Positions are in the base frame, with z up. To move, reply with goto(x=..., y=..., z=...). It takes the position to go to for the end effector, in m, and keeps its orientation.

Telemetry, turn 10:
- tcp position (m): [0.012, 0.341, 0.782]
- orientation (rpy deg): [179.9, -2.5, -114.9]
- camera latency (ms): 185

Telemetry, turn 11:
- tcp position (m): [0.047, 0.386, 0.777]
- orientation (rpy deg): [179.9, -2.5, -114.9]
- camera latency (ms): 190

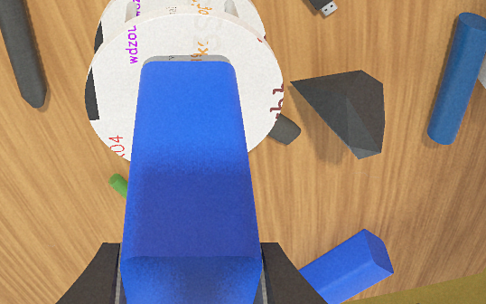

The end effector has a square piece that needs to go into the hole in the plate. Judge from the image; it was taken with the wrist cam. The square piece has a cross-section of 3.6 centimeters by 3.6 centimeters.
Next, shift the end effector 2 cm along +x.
goto(x=0.067, y=0.386, z=0.777)
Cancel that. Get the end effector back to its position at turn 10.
goto(x=0.012, y=0.341, z=0.782)
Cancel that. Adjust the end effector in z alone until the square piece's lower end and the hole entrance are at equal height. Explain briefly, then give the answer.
Now at [0.047, 0.386, 0.777]
Move by [0.000, 0.000, -0.016]
x: 0.047 + 0.000 = 0.047
y: 0.386 + 0.000 = 0.386
z: 0.777 - 0.016 = 0.761
So: goto(x=0.047, y=0.386, z=0.761)
